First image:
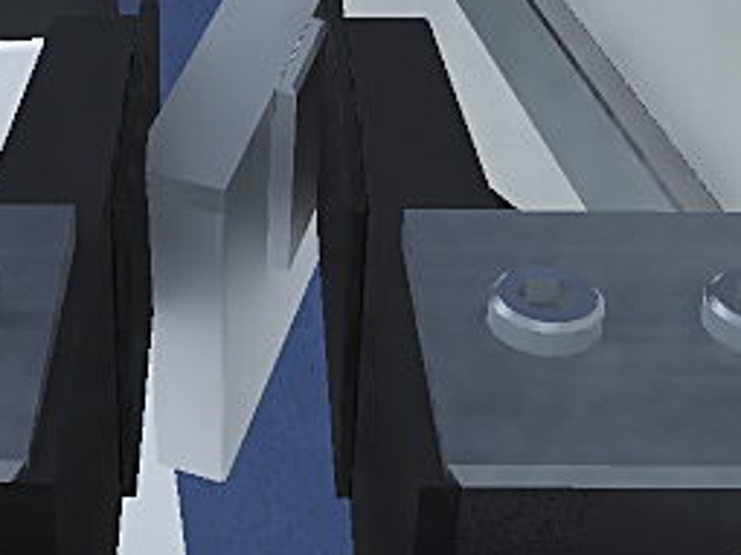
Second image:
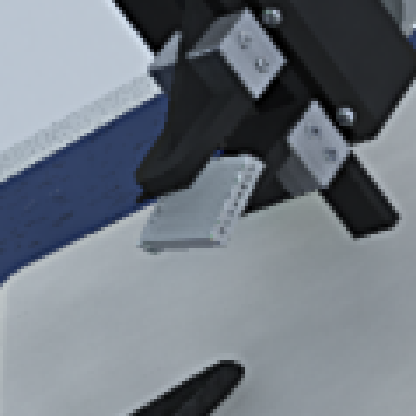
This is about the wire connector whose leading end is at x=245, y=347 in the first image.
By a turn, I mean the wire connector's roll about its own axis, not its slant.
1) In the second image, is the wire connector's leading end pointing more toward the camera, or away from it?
toward
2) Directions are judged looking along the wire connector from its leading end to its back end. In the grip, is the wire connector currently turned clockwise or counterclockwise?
counterclockwise
